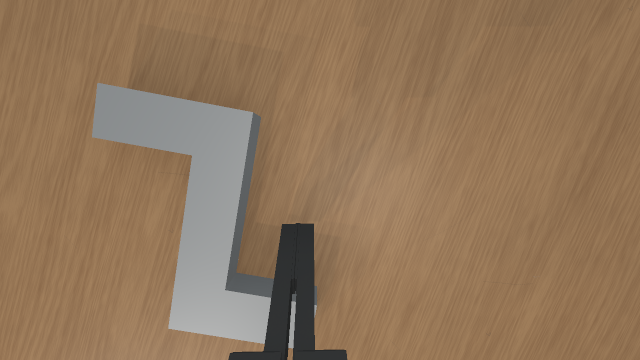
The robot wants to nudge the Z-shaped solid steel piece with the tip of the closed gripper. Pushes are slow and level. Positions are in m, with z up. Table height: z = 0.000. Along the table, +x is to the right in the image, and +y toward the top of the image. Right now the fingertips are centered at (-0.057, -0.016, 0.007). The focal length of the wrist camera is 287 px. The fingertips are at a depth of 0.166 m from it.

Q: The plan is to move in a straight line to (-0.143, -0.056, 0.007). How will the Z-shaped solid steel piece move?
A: It slides, and turns clockwise by about 35° (seen from above).

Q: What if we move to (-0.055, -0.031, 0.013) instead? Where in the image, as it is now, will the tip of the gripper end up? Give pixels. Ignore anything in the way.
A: (302, 258)
